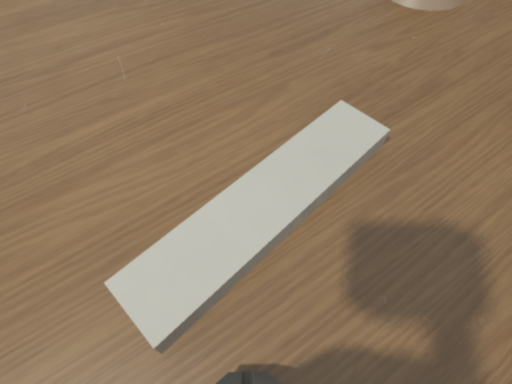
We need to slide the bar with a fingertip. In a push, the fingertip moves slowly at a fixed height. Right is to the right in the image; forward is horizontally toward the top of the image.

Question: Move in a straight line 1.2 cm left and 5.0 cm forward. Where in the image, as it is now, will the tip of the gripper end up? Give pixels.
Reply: (219, 236)

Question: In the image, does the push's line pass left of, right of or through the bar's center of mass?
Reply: Left of it

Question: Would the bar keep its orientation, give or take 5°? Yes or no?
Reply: No

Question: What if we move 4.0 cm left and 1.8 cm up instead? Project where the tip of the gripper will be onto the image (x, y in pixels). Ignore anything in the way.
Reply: (99, 371)
